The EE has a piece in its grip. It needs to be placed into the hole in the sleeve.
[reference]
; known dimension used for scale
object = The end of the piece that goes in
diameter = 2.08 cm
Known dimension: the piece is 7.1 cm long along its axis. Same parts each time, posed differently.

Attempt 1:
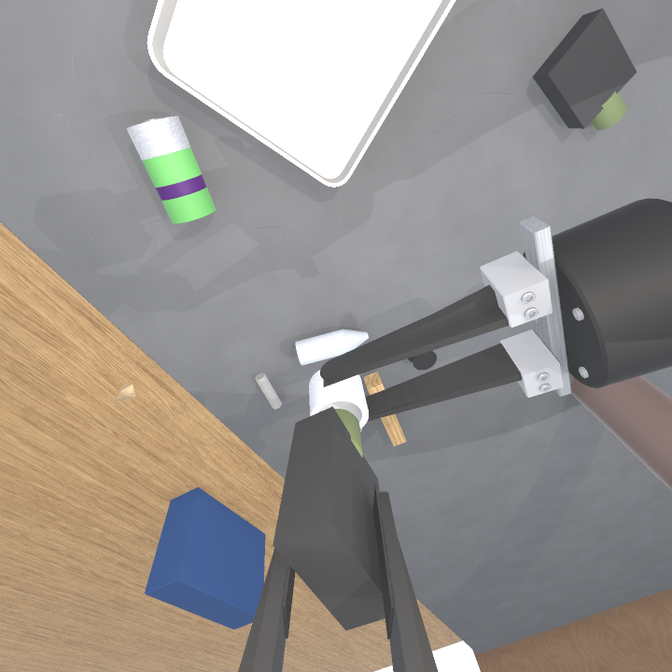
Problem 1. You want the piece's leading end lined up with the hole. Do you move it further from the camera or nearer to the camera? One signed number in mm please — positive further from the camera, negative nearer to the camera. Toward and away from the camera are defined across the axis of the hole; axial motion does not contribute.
3.9
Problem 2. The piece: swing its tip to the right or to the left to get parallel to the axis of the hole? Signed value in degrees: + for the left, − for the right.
4
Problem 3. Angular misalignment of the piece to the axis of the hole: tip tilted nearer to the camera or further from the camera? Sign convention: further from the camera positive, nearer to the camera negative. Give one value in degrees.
13
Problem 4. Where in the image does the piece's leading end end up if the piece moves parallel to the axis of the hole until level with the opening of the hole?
(336,412)
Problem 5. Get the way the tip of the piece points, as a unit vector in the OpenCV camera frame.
[0.00, -0.38, 0.93]
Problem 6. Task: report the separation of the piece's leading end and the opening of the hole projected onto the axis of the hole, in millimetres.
8.8

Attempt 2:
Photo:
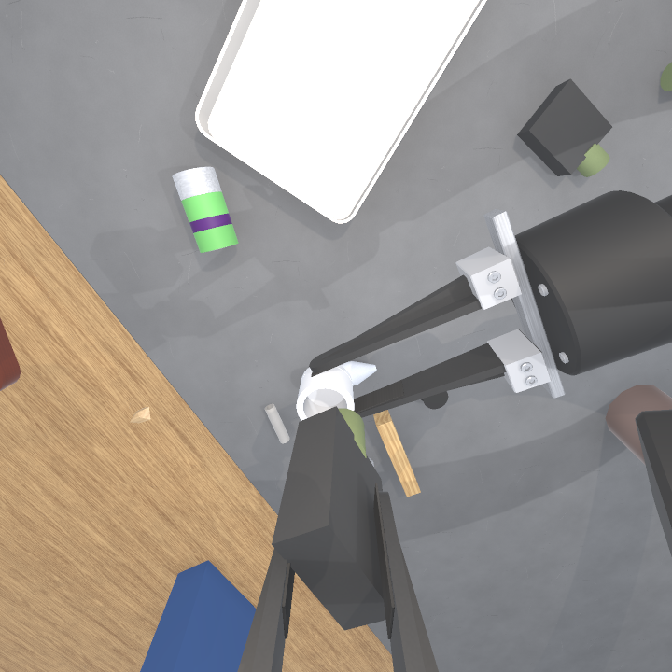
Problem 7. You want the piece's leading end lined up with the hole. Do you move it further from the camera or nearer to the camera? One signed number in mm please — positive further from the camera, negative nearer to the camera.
-0.3
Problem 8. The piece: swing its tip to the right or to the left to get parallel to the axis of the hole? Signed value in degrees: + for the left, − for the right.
2
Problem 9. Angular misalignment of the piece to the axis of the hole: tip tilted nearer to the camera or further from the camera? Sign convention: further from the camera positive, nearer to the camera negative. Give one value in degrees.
-1
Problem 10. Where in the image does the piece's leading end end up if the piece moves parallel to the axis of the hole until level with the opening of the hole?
(342,408)
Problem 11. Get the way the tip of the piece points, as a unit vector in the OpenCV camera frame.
[0.04, -0.39, 0.92]
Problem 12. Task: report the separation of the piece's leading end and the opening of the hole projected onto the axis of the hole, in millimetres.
14.2

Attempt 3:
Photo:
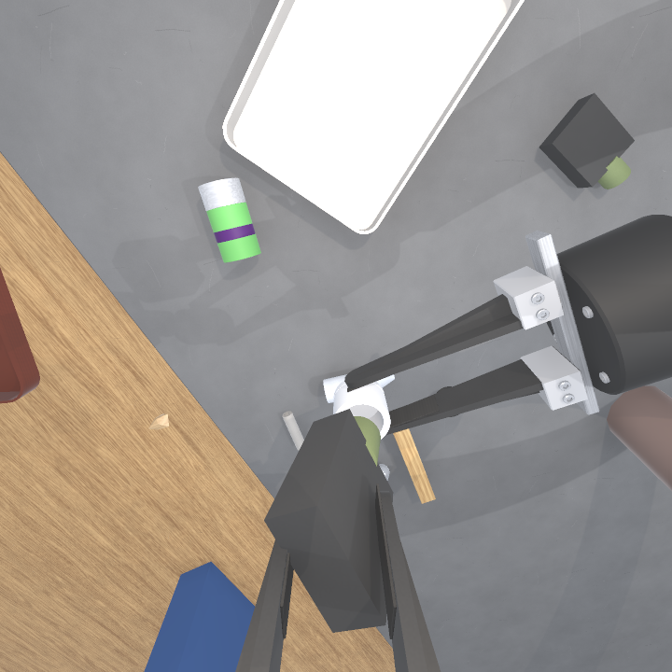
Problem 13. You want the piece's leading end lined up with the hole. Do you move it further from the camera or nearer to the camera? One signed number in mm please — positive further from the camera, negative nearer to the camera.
3.8
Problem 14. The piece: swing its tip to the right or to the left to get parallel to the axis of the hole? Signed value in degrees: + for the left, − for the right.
11
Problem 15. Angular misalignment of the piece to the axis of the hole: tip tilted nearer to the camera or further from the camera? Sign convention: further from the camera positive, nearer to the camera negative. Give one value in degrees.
7
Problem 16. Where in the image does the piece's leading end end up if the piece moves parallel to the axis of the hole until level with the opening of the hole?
(357,417)
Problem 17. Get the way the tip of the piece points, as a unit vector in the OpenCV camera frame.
[0.20, -0.28, 0.94]
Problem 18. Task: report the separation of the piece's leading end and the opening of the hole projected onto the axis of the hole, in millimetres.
13.8
